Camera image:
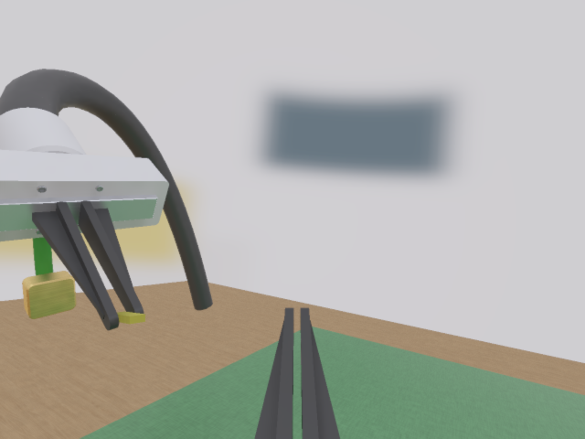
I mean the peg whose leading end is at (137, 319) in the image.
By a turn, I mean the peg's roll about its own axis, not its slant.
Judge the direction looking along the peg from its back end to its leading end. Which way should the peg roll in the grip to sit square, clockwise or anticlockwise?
clockwise

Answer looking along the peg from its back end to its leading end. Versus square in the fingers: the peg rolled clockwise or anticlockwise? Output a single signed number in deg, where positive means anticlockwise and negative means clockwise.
+11

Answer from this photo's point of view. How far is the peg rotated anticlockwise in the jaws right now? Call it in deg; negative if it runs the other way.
-11
